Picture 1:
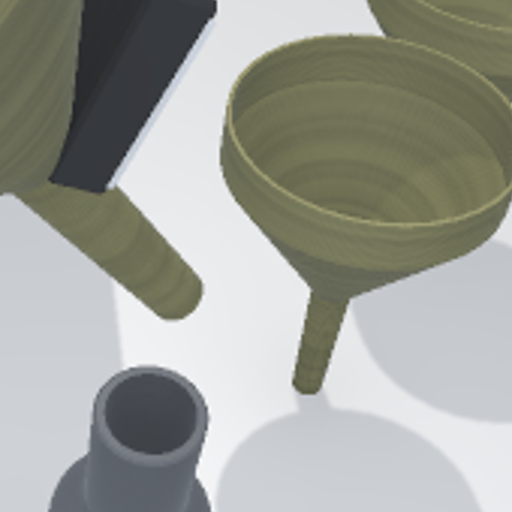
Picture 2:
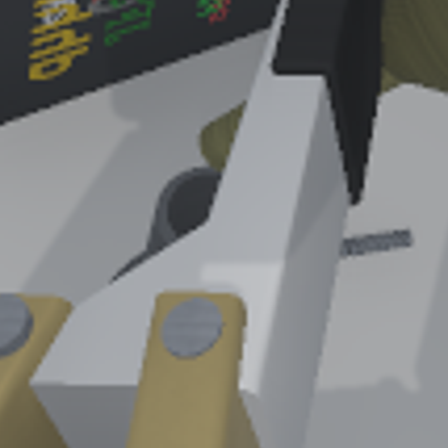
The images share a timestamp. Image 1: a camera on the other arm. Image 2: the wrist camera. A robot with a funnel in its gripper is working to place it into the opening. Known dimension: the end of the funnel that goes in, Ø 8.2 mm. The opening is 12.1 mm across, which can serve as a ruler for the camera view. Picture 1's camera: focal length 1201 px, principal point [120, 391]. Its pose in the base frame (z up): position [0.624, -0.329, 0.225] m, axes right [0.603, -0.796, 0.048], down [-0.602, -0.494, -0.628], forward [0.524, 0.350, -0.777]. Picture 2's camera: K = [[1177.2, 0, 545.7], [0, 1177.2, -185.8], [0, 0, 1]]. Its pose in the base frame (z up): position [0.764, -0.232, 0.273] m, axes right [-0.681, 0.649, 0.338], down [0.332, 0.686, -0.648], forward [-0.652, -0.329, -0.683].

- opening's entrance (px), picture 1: [151, 413]
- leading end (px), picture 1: [177, 295]
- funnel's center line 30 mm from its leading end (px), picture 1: [36, 158]
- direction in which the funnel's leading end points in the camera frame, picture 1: [0.49, 0.38, 0.78]
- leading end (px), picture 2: [218, 146]
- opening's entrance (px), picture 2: [210, 210]
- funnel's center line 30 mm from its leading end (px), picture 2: [391, 52]
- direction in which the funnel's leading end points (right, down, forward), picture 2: [-0.80, 0.48, 0.35]
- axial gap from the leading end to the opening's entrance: 20.7 mm
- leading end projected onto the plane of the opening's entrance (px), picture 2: [194, 231]
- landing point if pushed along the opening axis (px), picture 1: [159, 388]
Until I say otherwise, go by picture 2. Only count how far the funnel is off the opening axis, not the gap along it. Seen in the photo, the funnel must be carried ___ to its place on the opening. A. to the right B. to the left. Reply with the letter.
A
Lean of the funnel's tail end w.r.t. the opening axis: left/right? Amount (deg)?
right, 34°
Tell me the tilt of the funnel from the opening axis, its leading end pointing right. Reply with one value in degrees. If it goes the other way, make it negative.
-34
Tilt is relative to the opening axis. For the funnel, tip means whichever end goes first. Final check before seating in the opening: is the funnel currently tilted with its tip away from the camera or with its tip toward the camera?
It is tilted with its tip 3° toward the camera.
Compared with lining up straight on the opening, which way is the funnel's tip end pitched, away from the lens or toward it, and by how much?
Toward the lens, 3°
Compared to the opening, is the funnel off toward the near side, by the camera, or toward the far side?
Toward the near side, 3.7 mm.
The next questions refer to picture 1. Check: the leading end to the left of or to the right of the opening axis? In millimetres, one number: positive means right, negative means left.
+0.4
